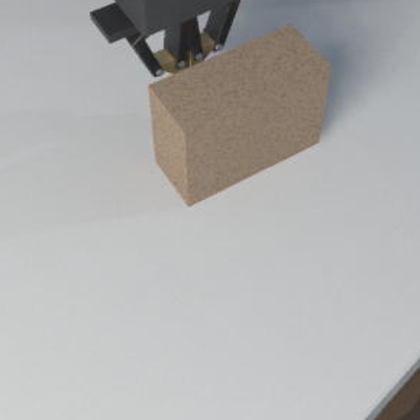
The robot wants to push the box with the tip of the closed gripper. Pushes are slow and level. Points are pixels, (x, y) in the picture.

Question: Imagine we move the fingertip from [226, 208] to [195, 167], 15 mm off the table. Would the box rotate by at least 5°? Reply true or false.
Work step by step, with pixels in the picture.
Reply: In the picture, it goes mostly up.
The center of mass is at [239, 115]. Projected to the push's height, it's at [238, 138].
The push's line passes left of the center of mass.
Pushing up, left of the center of mass, turns it clockwise.
Answer: true
